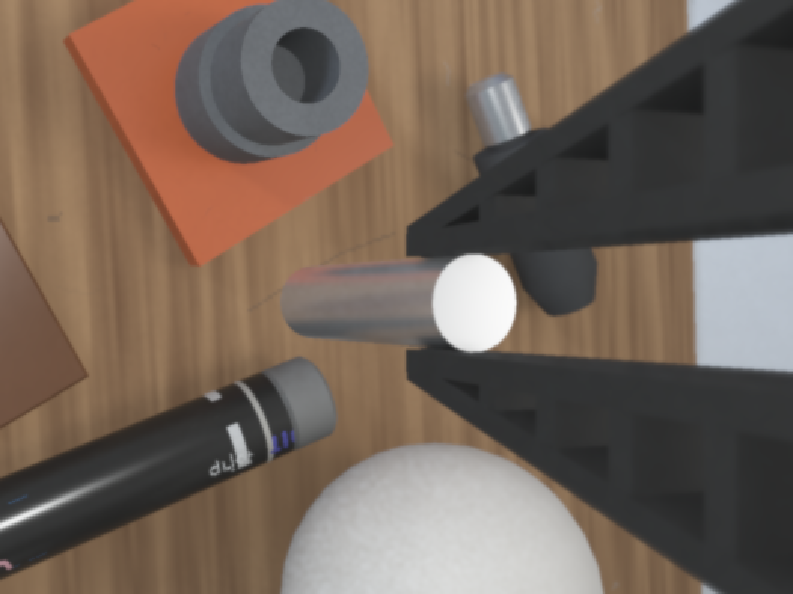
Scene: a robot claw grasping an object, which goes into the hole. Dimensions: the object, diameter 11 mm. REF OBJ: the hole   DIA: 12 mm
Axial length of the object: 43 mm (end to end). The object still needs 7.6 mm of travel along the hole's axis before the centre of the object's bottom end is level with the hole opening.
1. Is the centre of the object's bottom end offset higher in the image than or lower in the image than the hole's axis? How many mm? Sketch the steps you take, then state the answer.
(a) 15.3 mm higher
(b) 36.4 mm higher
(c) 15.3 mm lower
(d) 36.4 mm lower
Leading end at (313, 302), hole at (306, 65)
Gap along the axis ≈ 7.6 mm
Pushed straight in, it lands at (293, 299)
Its miss has a component of 229.2 px down in the image
Scale that way ≈ 6.3 px/mm
Offset = 229.2 / 6.3 = 36.4 mm
Final answer: d
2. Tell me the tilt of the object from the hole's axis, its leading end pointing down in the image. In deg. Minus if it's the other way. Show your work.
Leading end at (313, 302)
30 mm back along its center line: (416, 302)
If it were straight, that would be at (414, 312)
The difference has a component of 9.5 px up in the image
At about 7.95 px/mm, that's 9.5 / 7.95 = 1.2 mm
Its rear end leans asin(1.2 / 30) = 2° that way, so its leading end points down in the image
Final answer: 2
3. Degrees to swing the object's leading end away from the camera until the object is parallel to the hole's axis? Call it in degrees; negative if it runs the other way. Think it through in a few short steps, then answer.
Leading end at (313, 302)
30 mm back along its center line: (416, 302)
If it were straight, that would be at (414, 312)
The difference has a component of 3.3 px away from the camera
At about 7.08 px/mm, that's 3.3 / 7.08 = 0.5 mm
Its rear end leans asin(0.5 / 30) = 1° that way, so its leading end points towards the camera
Final answer: 1
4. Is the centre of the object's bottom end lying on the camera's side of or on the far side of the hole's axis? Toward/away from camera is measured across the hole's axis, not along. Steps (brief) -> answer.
Leading end at (313, 302), hole at (306, 65)
Gap along the axis ≈ 7.6 mm
Pushed straight in, it lands at (293, 299)
Its miss has a component of 49.3 px towards the camera
Scale that way ≈ 5.73 px/mm
Offset = 49.3 / 5.73 = 8.6 mm
Final answer: camera's side
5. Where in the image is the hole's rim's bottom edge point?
(312, 103)
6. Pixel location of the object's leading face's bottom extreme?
(319, 337)
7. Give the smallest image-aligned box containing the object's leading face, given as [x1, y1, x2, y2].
[280, 266, 345, 337]
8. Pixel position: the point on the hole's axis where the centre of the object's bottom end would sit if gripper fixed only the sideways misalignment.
(327, 56)
